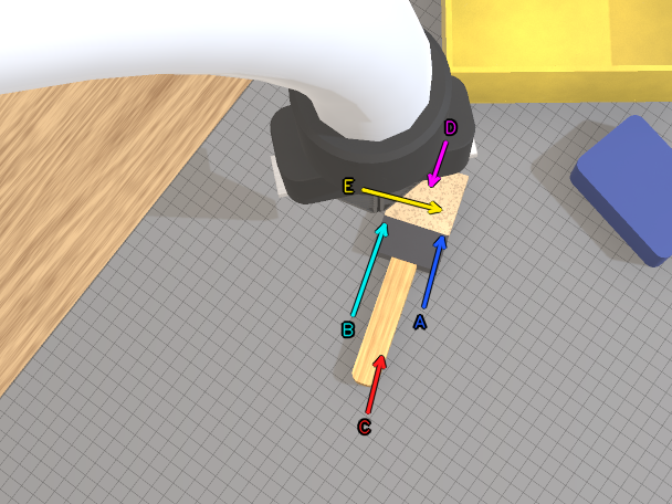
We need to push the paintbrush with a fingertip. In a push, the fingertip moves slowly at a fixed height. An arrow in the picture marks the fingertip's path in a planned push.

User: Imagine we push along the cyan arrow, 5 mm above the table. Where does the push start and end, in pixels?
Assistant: From (353, 315) to (384, 225)

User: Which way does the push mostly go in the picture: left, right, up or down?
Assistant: up

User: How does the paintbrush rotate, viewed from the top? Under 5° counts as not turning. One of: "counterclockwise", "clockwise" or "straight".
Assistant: clockwise
